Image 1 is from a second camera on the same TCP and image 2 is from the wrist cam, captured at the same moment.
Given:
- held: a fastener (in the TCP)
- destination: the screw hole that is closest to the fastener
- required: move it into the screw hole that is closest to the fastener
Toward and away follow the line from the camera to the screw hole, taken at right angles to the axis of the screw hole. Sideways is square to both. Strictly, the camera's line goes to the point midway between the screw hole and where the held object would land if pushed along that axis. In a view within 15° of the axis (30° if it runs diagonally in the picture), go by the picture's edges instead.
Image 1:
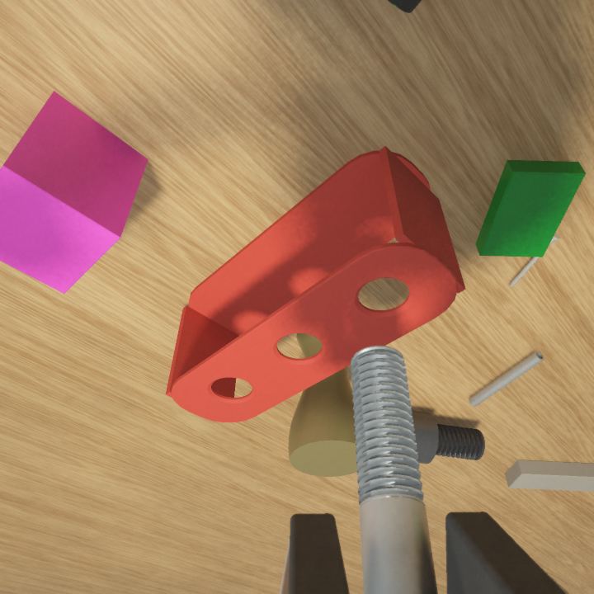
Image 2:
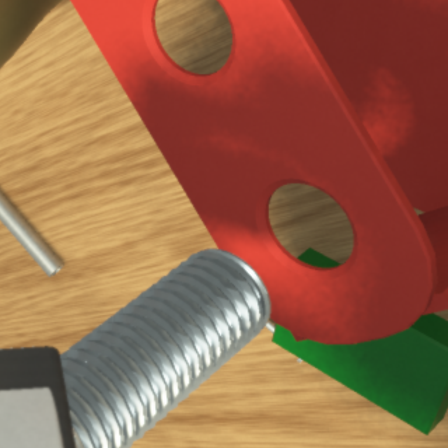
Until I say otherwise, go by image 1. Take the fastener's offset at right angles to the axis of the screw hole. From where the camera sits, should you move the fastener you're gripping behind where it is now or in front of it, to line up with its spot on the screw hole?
Behind
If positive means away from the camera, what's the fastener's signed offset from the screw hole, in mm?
-4 mm
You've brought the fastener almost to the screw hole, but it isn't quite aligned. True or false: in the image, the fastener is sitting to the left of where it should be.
True
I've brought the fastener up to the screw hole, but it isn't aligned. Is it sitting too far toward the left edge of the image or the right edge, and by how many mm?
The left edge, 5 mm
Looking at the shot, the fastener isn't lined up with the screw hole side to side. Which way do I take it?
Right
